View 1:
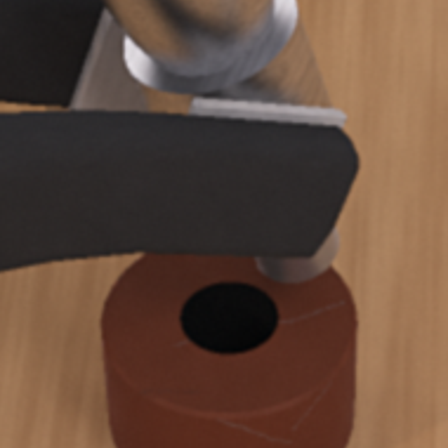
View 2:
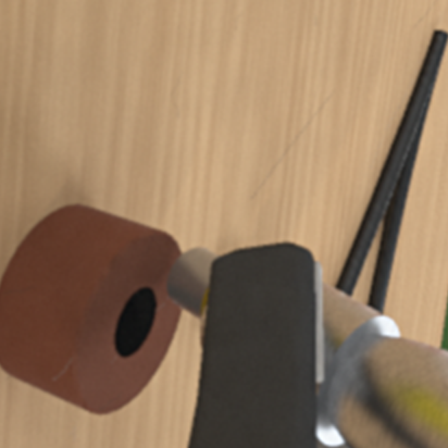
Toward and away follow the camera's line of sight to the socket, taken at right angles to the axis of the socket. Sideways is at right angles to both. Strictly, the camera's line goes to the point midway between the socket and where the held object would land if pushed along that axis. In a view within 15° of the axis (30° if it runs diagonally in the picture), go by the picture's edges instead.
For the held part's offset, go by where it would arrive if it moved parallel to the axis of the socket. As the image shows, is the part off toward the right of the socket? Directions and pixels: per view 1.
Yes
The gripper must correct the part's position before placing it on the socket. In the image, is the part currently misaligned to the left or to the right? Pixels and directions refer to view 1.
To the right
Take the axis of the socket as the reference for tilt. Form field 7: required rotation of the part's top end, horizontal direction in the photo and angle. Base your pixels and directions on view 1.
Right, 15°
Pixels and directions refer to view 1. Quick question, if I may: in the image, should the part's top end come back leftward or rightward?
It should come back 15° rightward.
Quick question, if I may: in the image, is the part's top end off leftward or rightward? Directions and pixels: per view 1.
It is off 15° leftward.
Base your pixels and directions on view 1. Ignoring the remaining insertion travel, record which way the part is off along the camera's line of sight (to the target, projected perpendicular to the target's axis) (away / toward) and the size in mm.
Away, 4.7 mm
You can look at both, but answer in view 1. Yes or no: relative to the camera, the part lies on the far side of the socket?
Yes
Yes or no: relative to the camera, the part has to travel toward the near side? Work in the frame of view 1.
Yes
